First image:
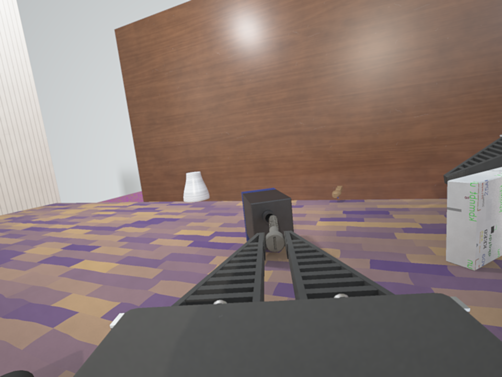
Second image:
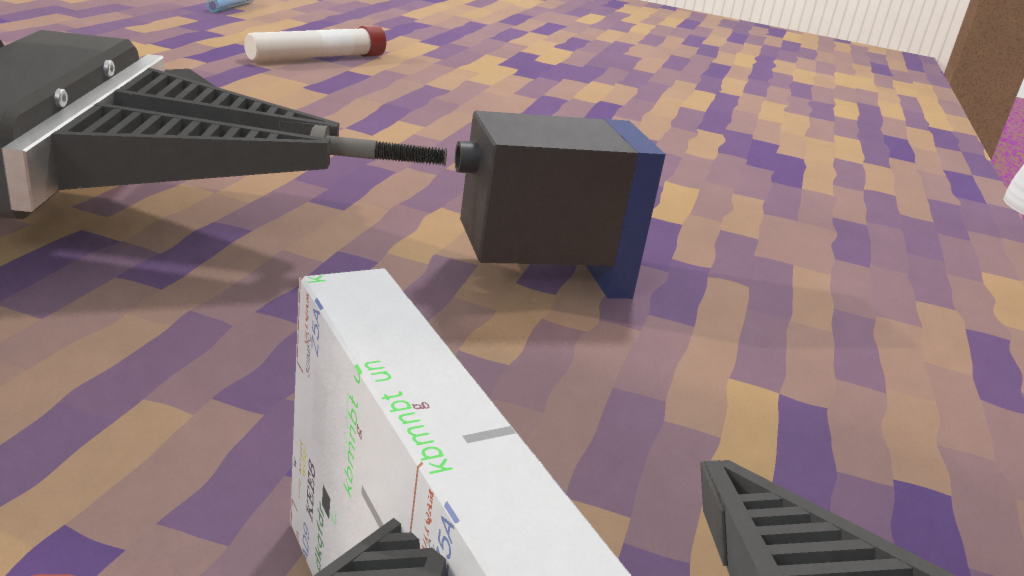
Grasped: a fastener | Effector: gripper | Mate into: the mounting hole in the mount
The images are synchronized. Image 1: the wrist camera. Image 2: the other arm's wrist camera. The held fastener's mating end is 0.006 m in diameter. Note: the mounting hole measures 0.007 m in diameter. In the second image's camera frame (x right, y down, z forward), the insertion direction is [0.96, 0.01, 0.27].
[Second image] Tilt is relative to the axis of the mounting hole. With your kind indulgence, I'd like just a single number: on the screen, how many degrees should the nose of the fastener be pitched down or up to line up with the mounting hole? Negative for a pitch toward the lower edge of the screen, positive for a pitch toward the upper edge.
+3°

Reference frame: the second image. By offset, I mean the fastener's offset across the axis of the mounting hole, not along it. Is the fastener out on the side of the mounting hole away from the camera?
No

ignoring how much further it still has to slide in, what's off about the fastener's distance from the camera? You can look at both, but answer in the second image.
it's too close

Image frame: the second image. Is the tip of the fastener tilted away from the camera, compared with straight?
No

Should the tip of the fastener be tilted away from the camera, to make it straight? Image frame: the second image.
Yes
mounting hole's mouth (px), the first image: (269, 218)
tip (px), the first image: (273, 219)
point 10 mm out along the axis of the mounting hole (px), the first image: (273, 221)
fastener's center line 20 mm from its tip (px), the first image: (273, 229)
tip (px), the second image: (446, 157)
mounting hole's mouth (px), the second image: (457, 156)
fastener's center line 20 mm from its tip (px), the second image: (381, 150)
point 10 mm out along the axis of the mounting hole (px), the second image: (426, 154)
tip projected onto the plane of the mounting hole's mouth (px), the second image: (458, 157)
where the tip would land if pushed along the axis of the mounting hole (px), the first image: (271, 217)

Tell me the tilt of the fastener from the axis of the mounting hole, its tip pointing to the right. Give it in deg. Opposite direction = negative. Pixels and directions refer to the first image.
13

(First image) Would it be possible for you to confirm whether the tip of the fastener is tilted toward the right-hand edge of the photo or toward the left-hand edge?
It is tilted toward the right-hand edge.

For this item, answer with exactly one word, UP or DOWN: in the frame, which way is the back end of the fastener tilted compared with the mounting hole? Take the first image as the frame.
DOWN
